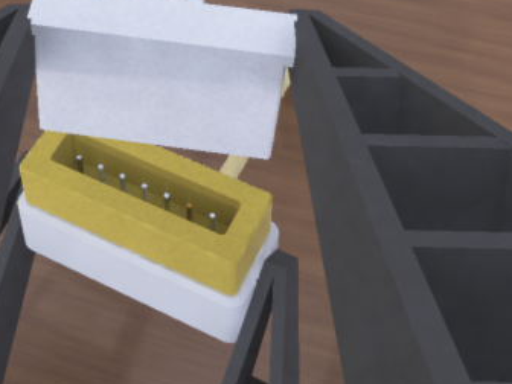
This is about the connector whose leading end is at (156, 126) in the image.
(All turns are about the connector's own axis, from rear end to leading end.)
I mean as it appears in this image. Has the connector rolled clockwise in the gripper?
yes
